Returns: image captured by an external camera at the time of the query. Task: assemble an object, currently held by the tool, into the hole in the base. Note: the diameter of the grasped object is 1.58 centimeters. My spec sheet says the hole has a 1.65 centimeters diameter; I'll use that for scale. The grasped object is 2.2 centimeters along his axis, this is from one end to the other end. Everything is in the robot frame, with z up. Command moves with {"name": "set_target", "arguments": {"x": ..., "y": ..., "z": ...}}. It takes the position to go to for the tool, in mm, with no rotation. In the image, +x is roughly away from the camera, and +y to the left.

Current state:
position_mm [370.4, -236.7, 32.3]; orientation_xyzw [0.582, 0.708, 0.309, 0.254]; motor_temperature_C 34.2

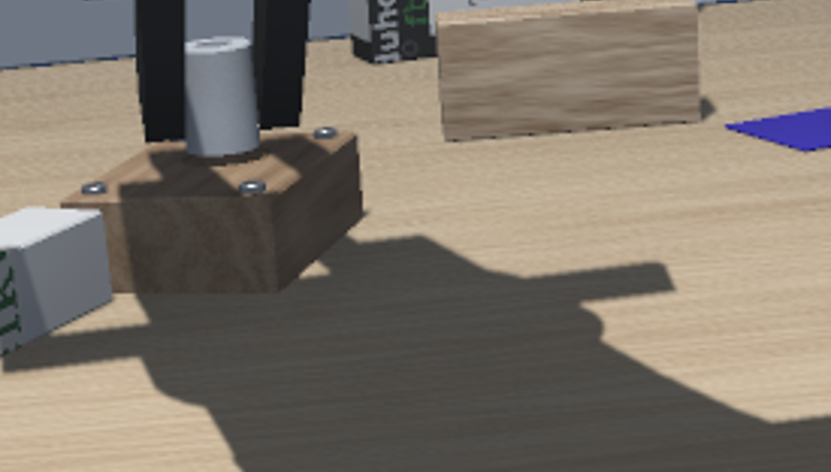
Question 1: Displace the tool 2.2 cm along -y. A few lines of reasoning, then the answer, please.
Now at [370.4, -236.7, 32.3]
Move by [0.0, -22.0, 0.0]
x: 370.4 + 0.0 = 370.4
y: -236.7 - 22.0 = -258.7
z: 32.3 + 0.0 = 32.3
Answer: {"name": "set_target", "arguments": {"x": 370.4, "y": -258.7, "z": 32.3}}
